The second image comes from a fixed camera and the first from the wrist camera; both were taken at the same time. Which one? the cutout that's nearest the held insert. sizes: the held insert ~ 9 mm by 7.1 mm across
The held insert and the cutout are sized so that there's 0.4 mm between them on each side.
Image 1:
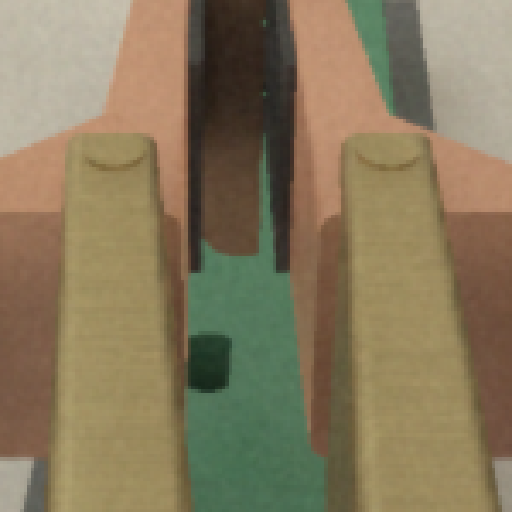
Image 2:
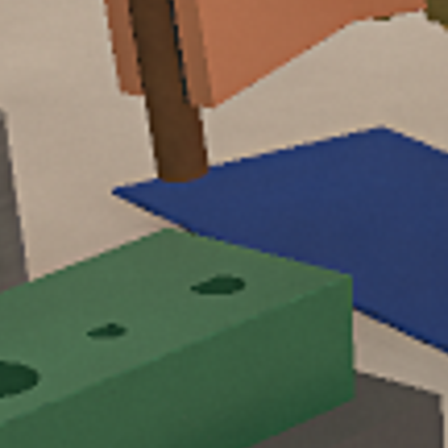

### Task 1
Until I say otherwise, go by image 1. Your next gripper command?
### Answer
Swing the held insert's upper end 9° to the near side, pivoting on its tip. Move the held insert 4.4 mm left and 2.7 mm to the near side. Then push it straight in.
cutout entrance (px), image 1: [208, 361]
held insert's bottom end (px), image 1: [239, 234]
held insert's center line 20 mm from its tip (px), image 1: [241, 93]
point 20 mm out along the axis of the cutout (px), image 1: [204, 253]
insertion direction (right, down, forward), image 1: [0.02, 0.83, 0.55]
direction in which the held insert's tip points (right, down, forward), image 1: [0.00, 0.91, 0.42]
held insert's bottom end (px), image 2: [183, 171]
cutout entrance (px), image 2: [217, 285]
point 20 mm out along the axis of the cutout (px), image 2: [213, 173]
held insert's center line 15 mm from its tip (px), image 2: [170, 90]
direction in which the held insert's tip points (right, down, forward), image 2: [0.13, 0.90, 0.41]
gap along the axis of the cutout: 20.4 mm
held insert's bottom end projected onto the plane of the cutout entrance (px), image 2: [187, 285]
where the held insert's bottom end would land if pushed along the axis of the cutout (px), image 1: [240, 344]
